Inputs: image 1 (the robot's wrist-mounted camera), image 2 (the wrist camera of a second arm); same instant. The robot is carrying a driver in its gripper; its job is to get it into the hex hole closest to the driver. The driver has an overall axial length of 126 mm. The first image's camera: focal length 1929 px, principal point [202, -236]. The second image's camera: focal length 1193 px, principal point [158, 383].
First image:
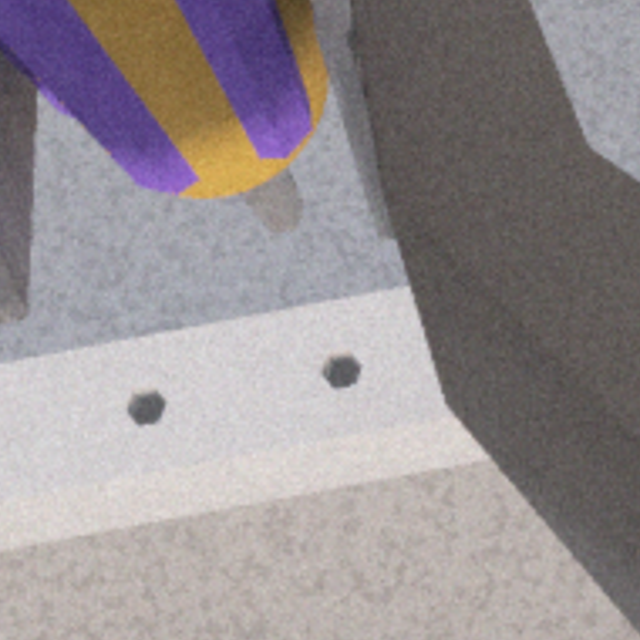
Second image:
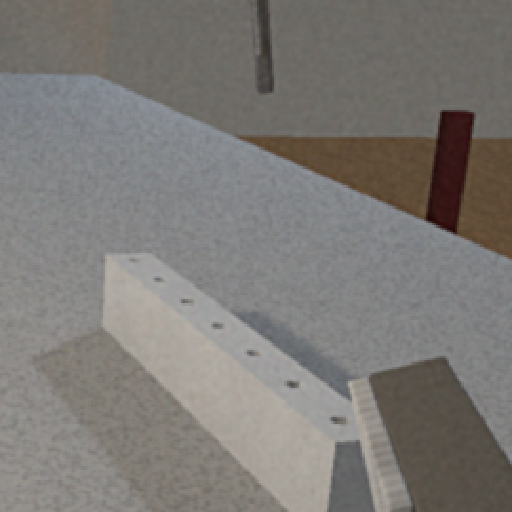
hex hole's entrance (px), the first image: [341, 368]
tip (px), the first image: [281, 210]
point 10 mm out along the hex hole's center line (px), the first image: [334, 347]
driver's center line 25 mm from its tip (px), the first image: [255, 163]
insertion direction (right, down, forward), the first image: [0.14, 0.52, 0.84]
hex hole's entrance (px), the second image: [254, 353]
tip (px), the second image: [265, 92]
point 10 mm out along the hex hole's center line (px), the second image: [258, 319]
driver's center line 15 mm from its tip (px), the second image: [261, 32]
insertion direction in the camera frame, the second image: [-0.06, 0.93, 0.35]
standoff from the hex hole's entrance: 72.1 mm
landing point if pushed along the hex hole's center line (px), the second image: [240, 353]
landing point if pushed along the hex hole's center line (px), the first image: [345, 402]
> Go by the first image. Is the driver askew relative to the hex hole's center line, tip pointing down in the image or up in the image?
up
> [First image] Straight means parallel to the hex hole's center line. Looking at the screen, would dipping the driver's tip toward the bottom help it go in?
Yes
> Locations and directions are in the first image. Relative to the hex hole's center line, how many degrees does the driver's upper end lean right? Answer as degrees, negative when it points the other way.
1
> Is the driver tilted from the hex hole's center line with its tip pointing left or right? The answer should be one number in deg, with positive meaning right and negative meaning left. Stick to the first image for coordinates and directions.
-1
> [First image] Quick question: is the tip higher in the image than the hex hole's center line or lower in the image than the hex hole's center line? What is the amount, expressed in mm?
4.2 mm lower
